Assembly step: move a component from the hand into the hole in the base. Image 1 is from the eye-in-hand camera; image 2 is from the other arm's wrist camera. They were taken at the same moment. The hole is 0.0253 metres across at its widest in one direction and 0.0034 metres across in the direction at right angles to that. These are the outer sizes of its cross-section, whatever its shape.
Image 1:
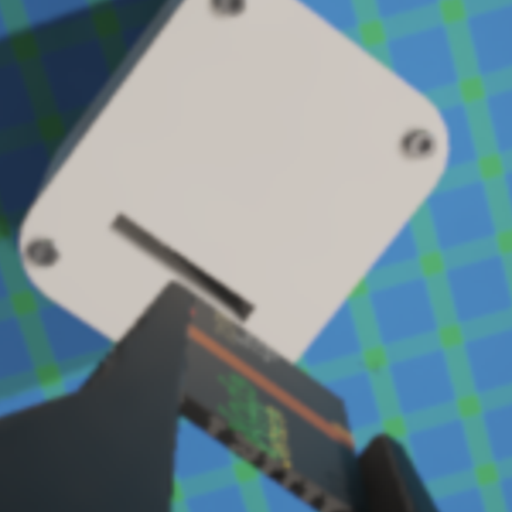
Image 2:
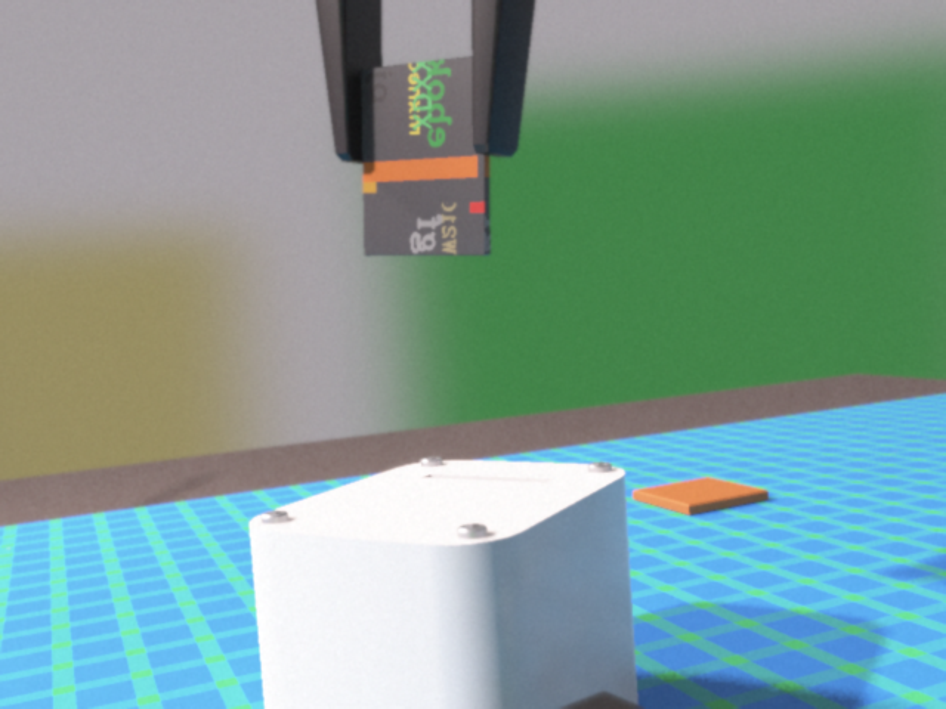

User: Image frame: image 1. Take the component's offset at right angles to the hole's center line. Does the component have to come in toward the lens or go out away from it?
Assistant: out

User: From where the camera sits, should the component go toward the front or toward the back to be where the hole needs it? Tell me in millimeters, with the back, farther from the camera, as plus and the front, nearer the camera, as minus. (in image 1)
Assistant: +1.7 mm

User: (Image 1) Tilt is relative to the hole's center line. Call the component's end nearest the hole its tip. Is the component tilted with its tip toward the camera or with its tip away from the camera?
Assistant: It's tilted 3° with its tip away from the camera.

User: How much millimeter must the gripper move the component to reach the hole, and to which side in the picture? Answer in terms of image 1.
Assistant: 8.4 mm to the left

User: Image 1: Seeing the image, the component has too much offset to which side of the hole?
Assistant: The right
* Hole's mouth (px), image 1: [182, 268]
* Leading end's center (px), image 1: [256, 347]
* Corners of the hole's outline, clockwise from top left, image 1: [120, 211], [257, 307], [243, 324], [106, 229]
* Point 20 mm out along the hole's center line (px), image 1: [184, 313]
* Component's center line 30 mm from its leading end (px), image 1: [262, 452]
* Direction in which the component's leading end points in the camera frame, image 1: [0.00, -0.18, 0.98]
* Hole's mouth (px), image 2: [485, 478]
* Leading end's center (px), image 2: [425, 255]
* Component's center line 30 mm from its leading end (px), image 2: [423, 75]
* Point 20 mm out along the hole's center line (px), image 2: [478, 365]
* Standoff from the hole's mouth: 39.6 mm
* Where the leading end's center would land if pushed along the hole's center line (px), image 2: [441, 485]
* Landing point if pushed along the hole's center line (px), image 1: [237, 251]

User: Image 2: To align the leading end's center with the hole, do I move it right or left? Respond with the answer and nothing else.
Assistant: Right

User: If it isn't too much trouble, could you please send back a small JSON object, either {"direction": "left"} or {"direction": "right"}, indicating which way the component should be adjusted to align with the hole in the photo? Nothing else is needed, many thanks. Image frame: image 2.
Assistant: {"direction": "right"}
